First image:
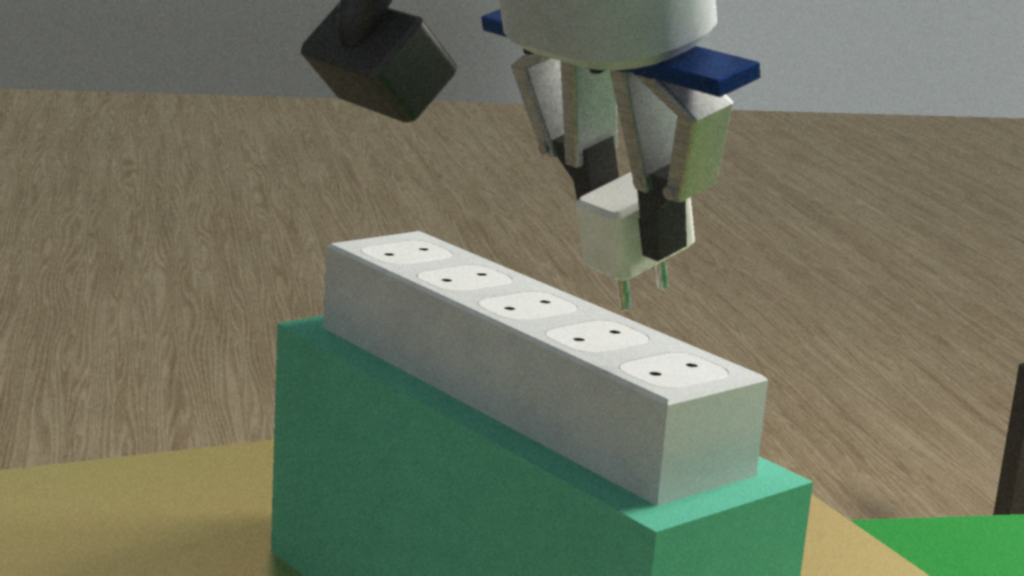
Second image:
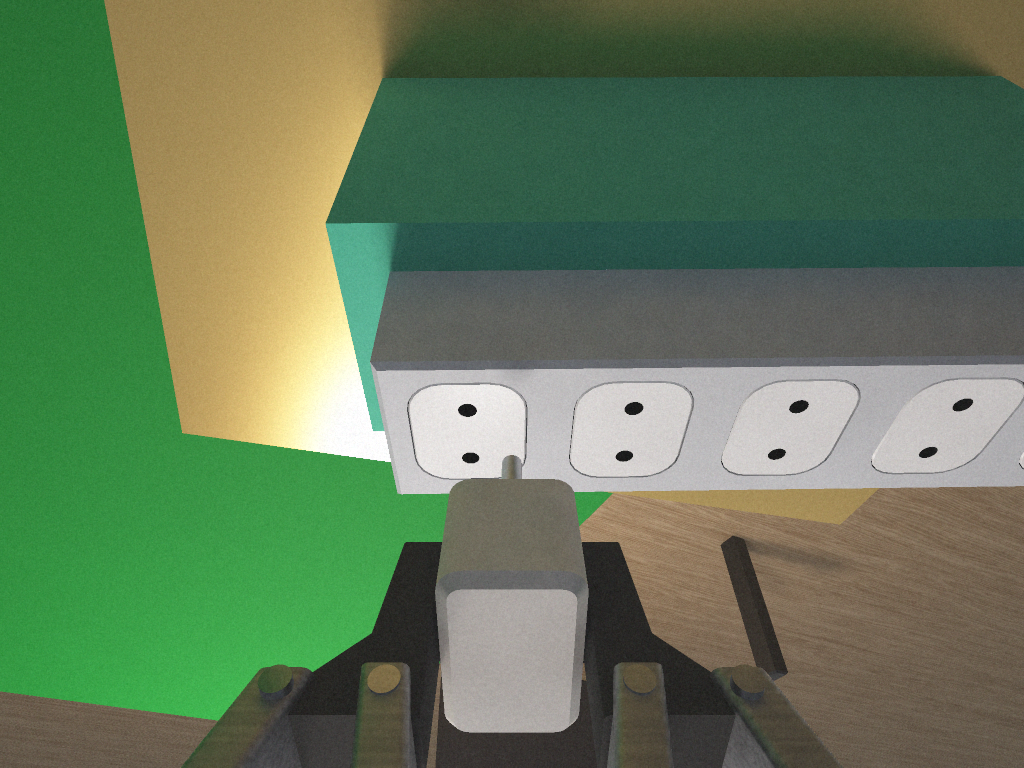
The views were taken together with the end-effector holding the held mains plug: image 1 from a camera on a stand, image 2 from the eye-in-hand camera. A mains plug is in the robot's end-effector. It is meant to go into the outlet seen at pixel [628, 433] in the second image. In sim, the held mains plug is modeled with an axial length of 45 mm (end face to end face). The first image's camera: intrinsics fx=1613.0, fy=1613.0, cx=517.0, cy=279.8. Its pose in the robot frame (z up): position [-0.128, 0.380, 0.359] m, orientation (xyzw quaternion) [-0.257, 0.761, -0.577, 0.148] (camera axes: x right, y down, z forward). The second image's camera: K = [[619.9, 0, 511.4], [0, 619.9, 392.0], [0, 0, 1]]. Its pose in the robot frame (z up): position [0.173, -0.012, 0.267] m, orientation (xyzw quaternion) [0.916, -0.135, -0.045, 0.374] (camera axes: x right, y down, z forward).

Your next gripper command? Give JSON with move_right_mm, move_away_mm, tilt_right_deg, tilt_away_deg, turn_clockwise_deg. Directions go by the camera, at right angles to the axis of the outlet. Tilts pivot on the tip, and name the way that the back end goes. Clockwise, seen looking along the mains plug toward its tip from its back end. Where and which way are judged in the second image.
{"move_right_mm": 30.4, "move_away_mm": 12.5, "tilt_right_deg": -1, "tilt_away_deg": 16, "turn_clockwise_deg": 0}
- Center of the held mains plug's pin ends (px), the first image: (644, 298)
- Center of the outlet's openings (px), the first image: (597, 335)
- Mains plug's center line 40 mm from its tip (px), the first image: (633, 201)
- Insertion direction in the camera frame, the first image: [-0.07, 0.95, 0.29]
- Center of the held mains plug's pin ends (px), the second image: (511, 496)
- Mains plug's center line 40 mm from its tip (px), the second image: (511, 640)
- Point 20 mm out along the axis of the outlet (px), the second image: (641, 494)
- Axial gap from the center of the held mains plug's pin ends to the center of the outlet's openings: 26.0 mm
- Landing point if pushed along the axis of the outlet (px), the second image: (510, 414)
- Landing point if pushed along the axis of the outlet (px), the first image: (638, 364)
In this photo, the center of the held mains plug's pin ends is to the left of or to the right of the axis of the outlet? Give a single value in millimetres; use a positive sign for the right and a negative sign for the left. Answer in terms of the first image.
16.7
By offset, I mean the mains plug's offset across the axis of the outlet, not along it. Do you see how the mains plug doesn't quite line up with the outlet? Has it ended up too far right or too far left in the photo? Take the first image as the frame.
It's ended up too far right.
